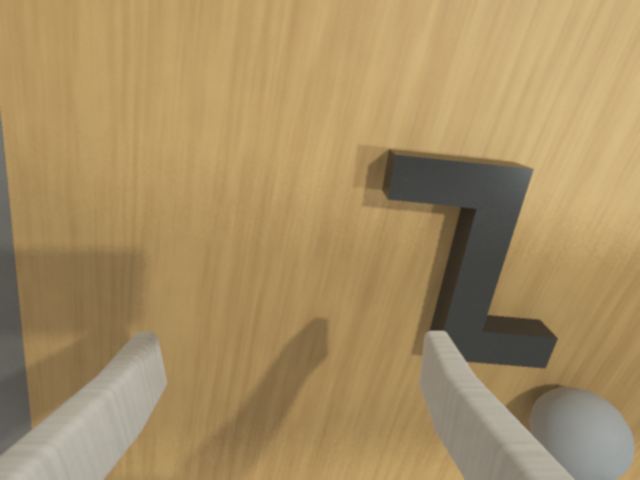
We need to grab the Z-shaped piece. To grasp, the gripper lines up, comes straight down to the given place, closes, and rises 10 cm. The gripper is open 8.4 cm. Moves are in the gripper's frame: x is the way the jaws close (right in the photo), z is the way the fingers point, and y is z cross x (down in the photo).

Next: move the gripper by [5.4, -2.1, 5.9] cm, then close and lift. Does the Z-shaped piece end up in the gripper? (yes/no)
yes

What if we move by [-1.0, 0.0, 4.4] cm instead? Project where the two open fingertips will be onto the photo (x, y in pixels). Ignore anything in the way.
[181, 291] and [373, 290]

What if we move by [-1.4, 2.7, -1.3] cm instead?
[115, 457] and [378, 457]
